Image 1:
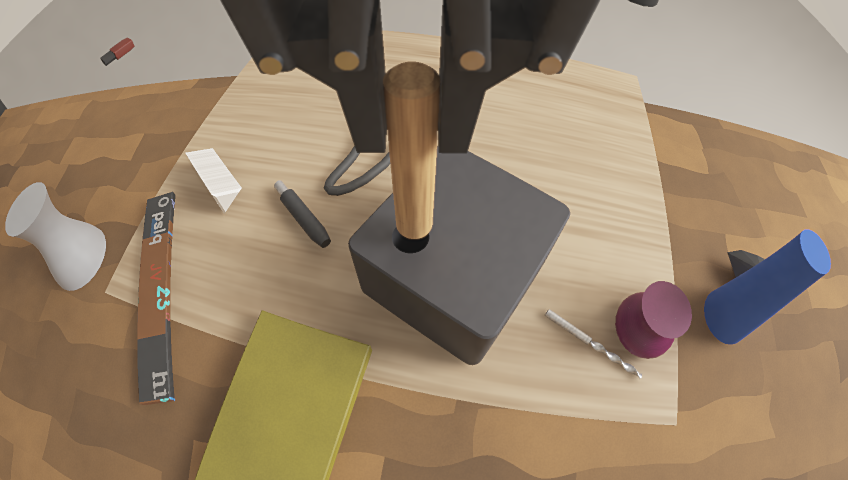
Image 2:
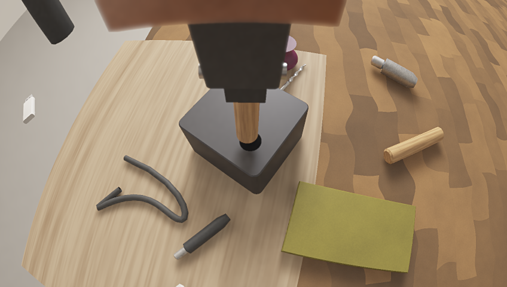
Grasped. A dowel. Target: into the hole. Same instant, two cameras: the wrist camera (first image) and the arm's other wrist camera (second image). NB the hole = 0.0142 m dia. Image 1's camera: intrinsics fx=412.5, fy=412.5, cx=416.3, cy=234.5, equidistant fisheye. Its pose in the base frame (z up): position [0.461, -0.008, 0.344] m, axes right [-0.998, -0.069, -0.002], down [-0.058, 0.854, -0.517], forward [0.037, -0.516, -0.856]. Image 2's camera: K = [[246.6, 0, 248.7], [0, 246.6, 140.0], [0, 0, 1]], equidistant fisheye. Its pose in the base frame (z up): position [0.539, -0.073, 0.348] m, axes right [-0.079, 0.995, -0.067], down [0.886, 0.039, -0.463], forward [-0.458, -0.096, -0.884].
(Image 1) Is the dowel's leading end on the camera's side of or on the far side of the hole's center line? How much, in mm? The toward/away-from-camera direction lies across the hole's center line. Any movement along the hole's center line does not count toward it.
far side, 1.6 mm
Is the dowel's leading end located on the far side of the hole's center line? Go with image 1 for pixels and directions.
yes
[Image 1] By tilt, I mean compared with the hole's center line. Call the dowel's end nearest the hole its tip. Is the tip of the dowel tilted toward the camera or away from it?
away
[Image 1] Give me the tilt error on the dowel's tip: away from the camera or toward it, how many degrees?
Away from the camera, 4°
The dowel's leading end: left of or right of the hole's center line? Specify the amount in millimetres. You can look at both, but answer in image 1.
right, 1.4 mm
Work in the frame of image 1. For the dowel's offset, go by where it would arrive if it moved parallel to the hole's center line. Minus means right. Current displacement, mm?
-1.4 mm
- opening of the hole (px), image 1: (410, 236)
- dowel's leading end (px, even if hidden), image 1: (414, 224)
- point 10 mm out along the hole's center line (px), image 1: (410, 222)
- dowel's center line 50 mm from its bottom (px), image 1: (412, 133)
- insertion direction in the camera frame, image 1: [0.00, 0.52, 0.86]
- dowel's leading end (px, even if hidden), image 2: (247, 134)
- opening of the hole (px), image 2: (250, 141)
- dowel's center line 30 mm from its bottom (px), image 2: (246, 106)
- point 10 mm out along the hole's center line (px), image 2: (249, 133)
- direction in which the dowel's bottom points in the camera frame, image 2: [0.00, 0.46, 0.89]
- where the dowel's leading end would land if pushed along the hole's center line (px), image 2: (247, 139)
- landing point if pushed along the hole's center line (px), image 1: (414, 233)
